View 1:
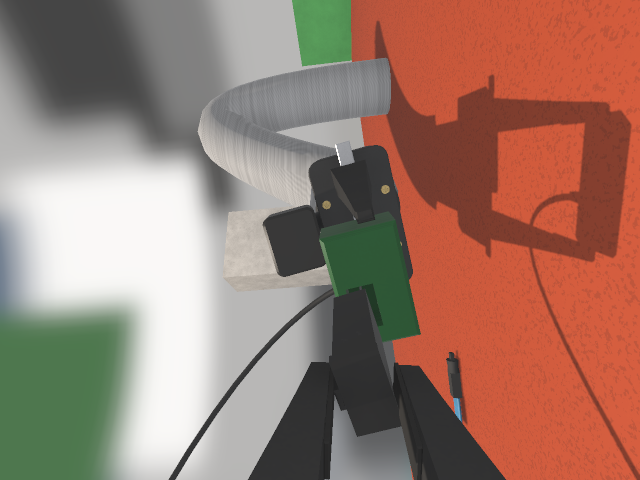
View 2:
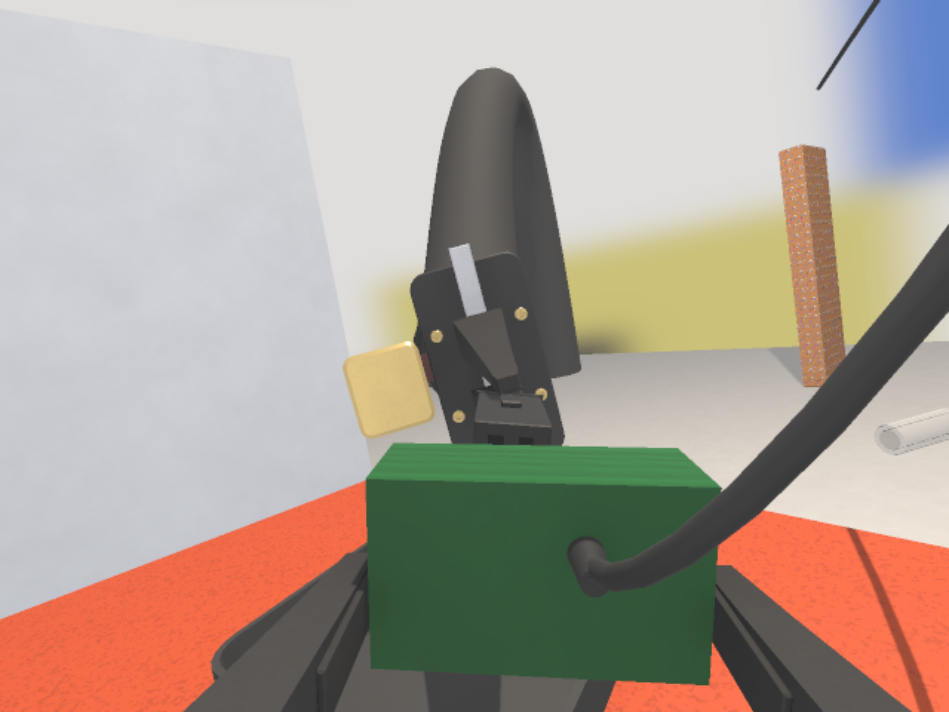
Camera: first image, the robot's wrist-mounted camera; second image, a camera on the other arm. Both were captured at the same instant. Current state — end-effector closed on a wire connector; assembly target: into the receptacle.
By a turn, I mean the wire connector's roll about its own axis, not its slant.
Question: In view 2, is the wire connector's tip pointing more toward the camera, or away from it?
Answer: toward
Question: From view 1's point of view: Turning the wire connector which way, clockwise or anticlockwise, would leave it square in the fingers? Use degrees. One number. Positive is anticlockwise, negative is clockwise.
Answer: -18
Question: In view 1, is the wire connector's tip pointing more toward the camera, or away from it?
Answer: away
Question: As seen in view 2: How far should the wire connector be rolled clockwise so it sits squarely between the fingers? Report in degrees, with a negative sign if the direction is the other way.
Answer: -18
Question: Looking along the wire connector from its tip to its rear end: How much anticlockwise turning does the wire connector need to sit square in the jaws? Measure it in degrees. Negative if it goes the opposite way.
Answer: 18
